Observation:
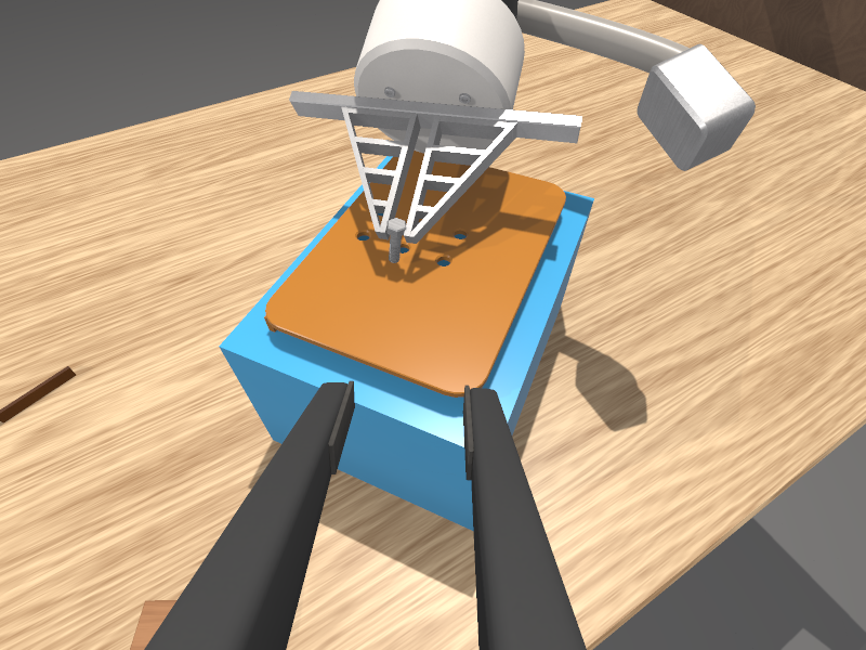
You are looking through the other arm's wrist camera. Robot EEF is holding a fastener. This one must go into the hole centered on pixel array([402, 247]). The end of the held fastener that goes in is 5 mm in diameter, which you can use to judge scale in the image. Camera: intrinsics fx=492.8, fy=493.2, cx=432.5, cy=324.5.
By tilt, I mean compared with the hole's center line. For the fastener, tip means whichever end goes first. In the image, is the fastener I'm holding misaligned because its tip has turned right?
No
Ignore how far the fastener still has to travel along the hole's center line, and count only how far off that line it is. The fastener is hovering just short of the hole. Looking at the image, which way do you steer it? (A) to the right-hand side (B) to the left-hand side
A
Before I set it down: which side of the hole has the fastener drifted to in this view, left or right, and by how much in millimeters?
Left, 4.3 millimeters
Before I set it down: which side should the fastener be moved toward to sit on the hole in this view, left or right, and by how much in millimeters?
Right, 4.3 millimeters
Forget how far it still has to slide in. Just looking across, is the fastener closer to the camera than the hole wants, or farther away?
closer
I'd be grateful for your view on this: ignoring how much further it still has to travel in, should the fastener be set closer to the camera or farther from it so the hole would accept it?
farther
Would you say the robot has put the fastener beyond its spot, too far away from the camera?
No
